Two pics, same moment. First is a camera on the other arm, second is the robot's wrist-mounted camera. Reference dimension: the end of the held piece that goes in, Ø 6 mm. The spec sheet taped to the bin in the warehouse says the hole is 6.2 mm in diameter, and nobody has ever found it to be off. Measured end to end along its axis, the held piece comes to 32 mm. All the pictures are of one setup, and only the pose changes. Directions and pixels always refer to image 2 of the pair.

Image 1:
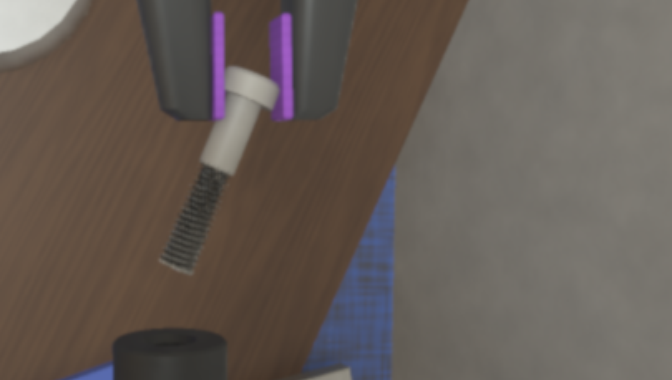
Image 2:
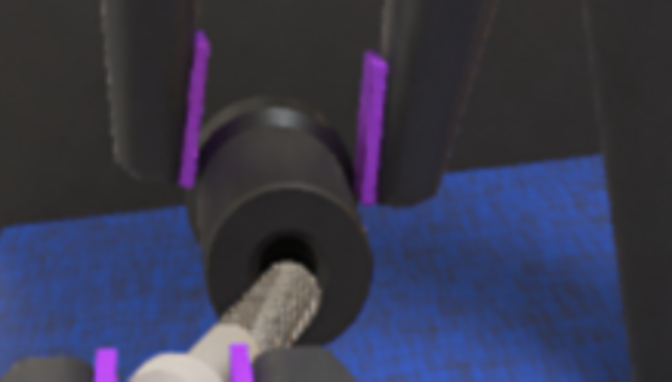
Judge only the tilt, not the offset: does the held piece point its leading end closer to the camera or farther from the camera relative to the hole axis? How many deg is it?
Farther, 8°

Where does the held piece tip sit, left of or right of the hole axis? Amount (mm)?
Left, 0.3 mm

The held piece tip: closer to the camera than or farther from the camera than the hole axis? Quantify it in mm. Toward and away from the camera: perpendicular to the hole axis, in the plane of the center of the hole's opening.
Closer, 2.3 mm
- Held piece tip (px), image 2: (291, 294)
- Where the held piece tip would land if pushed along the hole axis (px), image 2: (281, 249)
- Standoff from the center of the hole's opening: 11.4 mm

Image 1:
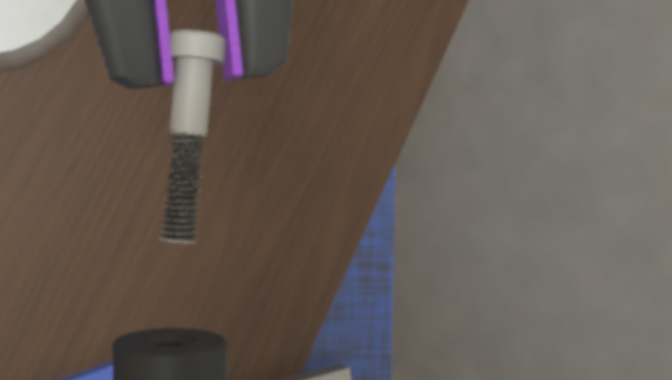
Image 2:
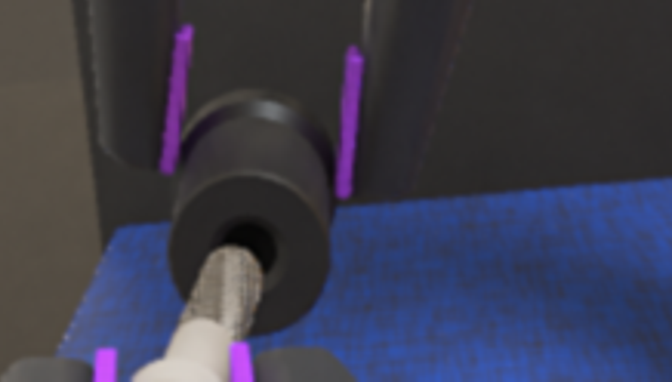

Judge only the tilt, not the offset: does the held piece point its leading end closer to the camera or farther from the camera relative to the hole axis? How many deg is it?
Closer, 1°

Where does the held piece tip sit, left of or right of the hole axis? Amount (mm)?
Left, 1.4 mm

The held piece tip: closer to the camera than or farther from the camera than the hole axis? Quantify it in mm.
Closer, 3.5 mm
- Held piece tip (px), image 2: (232, 277)
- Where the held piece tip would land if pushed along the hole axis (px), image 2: (238, 220)
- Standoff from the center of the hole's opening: 15.4 mm
